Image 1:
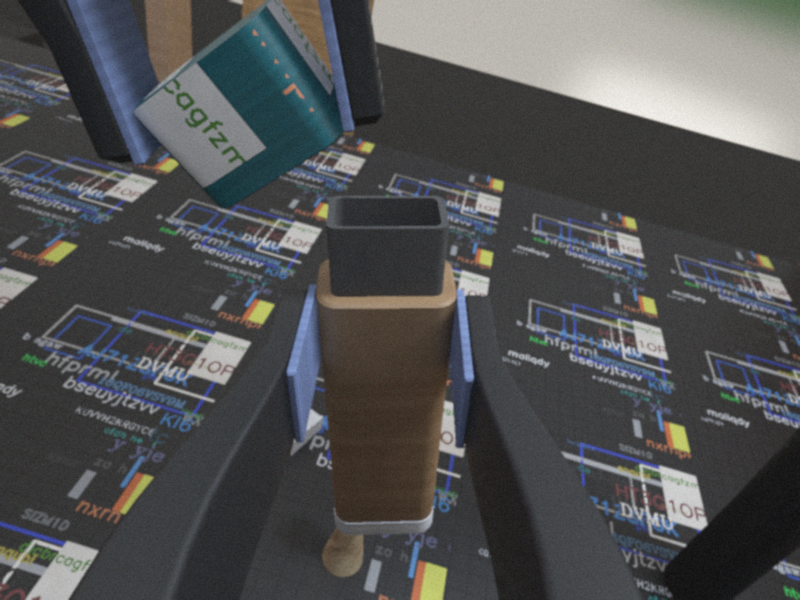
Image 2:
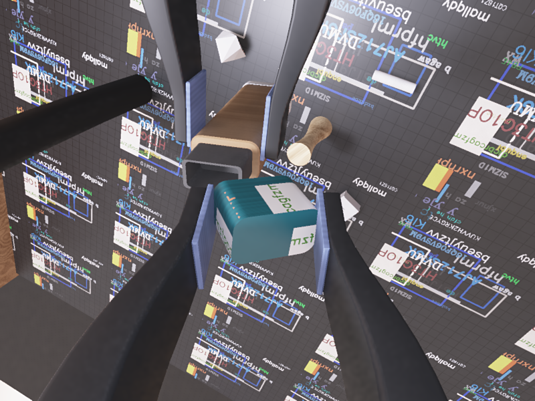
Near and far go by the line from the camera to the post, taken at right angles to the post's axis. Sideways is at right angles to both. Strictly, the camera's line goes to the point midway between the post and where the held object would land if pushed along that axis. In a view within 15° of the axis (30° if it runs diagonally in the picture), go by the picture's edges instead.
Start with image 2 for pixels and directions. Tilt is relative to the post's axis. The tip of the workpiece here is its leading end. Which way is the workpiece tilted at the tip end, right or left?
Left

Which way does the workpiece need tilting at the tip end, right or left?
Right

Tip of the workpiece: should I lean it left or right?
Right.

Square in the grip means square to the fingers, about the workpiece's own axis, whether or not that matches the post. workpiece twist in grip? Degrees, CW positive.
+6°

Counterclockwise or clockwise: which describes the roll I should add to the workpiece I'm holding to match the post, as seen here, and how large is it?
Counterclockwise, 5°.

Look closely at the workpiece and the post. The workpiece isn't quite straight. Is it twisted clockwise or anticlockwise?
clockwise

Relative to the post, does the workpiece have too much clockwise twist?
Yes.

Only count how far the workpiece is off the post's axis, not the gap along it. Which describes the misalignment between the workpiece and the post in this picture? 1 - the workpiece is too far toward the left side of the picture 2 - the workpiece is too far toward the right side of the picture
2

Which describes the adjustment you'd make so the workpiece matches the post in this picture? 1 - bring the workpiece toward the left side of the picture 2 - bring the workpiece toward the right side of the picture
1
